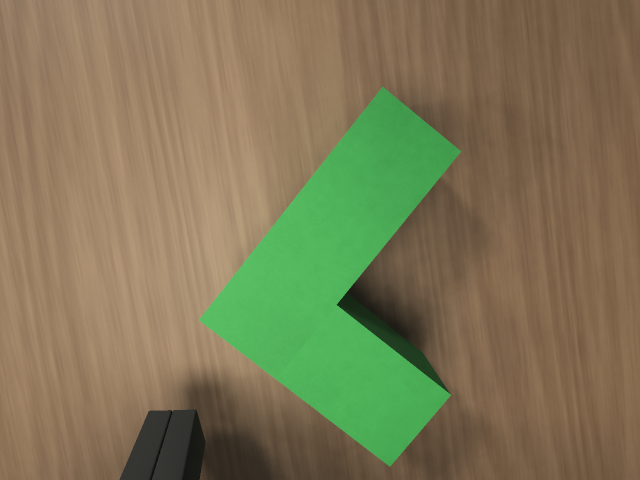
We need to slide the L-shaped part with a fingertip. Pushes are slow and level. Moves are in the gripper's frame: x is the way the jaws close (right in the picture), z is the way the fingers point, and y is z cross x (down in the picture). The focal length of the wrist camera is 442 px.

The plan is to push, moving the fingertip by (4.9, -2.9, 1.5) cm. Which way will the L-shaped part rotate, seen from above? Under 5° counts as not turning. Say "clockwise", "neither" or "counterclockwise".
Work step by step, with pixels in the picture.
The push goes from (177, 427) to (339, 313).
In the picture, it goes mostly right.
The center of mass is at (337, 278).
The push's line passes below the center of mass.
Pushing right, below the center of mass, turns it counterclockwise.
Answer: counterclockwise

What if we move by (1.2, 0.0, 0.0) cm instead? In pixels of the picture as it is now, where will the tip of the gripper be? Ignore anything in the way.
(219, 426)
